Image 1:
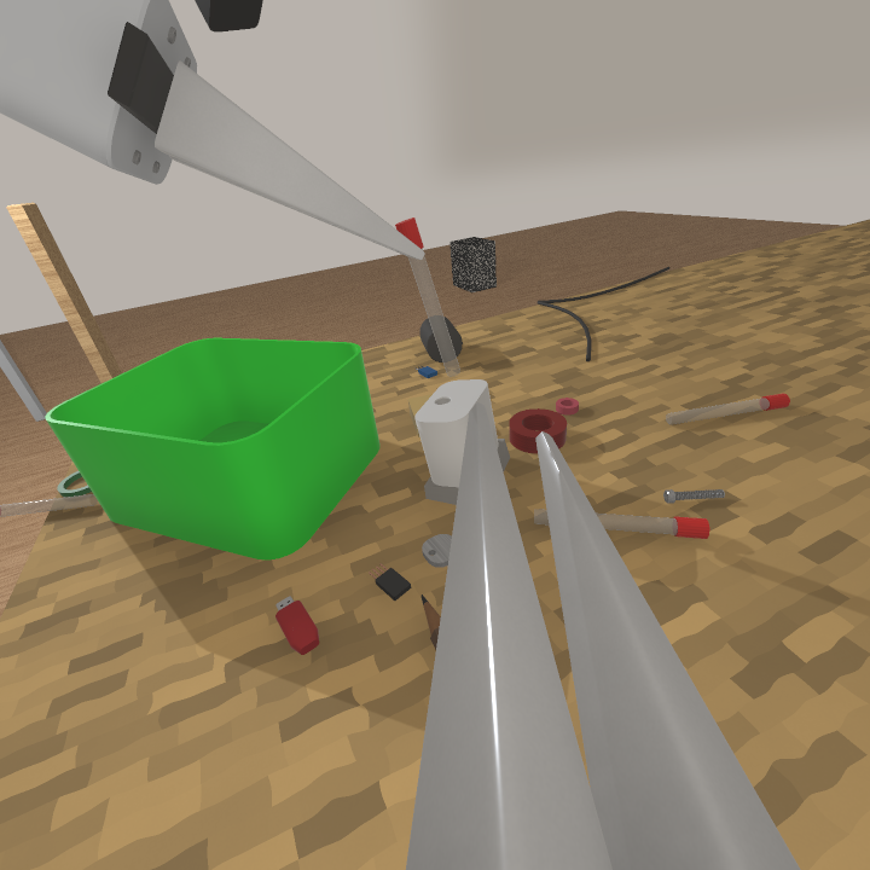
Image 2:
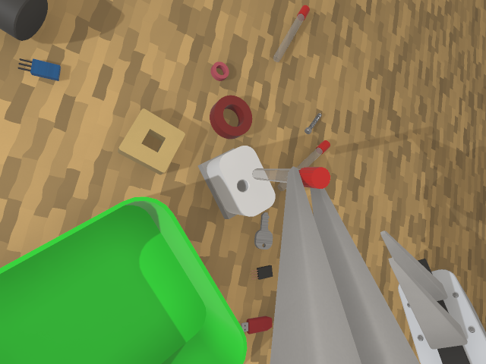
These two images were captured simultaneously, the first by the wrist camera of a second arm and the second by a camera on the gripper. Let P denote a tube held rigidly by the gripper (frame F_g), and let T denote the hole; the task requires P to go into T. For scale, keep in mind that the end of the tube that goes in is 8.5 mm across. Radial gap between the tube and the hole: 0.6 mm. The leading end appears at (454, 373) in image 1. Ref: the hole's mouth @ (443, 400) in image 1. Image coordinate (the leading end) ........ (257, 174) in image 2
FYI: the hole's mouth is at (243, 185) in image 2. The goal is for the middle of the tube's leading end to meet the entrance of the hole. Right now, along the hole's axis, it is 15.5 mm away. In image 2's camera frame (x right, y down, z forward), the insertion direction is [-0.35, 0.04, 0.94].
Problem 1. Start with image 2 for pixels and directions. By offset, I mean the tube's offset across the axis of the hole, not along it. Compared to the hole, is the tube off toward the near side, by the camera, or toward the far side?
Toward the far side, 7 mm.

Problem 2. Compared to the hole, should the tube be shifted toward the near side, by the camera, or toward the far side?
Toward the near side, 7 mm.

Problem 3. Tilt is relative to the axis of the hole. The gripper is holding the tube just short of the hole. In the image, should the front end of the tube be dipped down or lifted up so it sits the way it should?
down

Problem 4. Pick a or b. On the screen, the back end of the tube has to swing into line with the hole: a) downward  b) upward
b

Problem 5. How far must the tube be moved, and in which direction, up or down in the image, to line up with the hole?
8 mm down

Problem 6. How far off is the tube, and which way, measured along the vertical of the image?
8 mm toward the top

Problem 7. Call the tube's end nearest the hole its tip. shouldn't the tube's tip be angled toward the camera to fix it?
yes
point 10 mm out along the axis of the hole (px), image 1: (439, 385)
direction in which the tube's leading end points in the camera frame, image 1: [0.32, 0.81, 0.49]
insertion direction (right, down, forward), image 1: [0.23, 0.85, 0.47]
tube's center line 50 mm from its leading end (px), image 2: (286, 175)
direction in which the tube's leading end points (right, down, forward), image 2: [-0.32, -0.05, 0.95]
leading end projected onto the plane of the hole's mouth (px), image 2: (249, 175)
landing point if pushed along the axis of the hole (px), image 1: (459, 396)

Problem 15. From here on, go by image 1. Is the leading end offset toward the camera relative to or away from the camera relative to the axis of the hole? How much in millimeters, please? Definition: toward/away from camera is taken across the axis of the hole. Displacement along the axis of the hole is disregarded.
0 mm

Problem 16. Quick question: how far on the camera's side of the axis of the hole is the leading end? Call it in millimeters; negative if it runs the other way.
0

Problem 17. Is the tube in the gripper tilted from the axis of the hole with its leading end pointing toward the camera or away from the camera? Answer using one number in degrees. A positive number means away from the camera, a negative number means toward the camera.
2

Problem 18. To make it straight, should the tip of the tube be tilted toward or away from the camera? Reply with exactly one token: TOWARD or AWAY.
TOWARD
